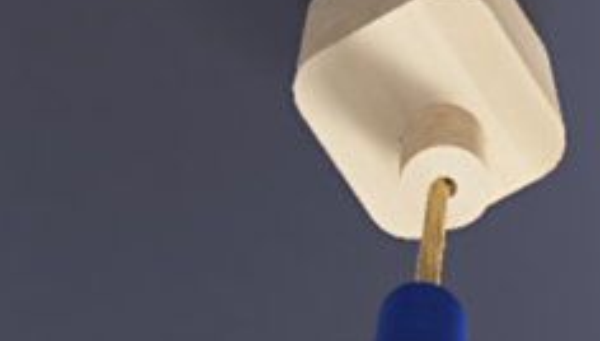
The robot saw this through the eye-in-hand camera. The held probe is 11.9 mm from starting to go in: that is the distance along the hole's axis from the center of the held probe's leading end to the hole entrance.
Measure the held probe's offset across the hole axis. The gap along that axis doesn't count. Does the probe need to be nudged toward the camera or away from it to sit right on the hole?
Away from it
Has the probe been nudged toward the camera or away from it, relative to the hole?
Toward it
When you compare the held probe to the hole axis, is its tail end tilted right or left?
Left
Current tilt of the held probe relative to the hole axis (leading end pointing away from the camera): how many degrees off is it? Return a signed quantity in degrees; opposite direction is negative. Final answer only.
7
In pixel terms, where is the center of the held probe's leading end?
x=440, y=177
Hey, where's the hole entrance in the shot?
x=445, y=187
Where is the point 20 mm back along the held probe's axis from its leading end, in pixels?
x=431, y=249
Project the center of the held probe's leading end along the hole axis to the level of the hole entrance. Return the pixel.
x=438, y=132
